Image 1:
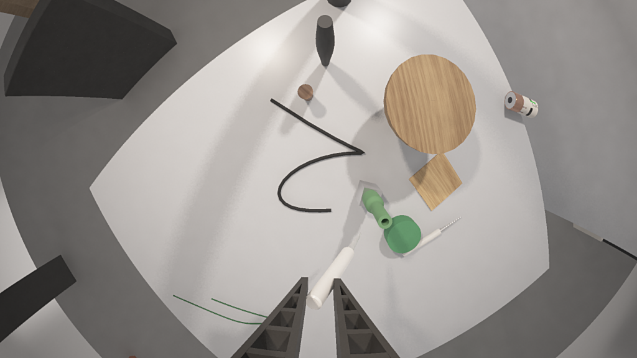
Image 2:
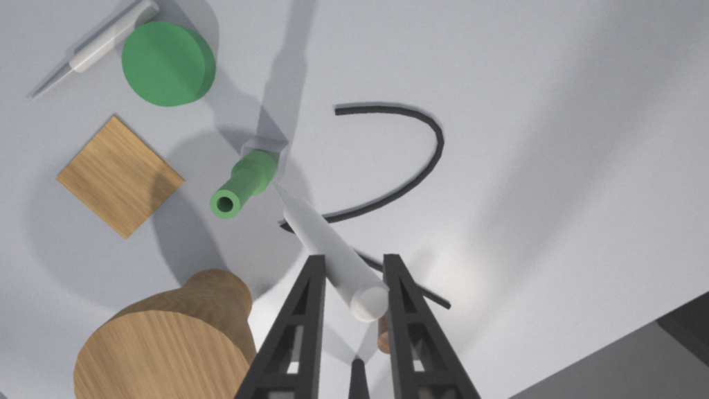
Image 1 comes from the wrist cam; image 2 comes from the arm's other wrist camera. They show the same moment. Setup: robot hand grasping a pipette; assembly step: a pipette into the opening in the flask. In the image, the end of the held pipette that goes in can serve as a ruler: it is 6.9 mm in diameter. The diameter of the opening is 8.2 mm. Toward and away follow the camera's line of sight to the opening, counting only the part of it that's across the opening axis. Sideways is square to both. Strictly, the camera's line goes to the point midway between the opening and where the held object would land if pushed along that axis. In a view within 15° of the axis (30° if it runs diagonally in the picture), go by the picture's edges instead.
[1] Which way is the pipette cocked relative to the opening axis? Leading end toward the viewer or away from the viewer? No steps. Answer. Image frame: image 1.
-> Away
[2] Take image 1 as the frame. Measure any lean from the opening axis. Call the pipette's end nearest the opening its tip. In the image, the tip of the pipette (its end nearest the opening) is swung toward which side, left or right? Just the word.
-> right
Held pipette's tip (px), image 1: (360, 233)
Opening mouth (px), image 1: (385, 222)
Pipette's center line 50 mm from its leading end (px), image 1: (346, 254)
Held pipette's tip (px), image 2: (272, 180)
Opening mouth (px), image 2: (224, 204)
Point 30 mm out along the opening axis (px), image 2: (206, 224)
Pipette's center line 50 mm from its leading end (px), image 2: (299, 213)
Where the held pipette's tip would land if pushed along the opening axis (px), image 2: (273, 180)
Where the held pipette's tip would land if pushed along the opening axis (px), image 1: (360, 232)
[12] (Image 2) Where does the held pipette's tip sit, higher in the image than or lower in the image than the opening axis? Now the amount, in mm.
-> Higher, 12.4 mm
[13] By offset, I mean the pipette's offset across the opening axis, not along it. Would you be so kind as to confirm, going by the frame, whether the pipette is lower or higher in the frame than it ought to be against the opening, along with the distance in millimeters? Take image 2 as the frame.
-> Higher, 12.4 mm
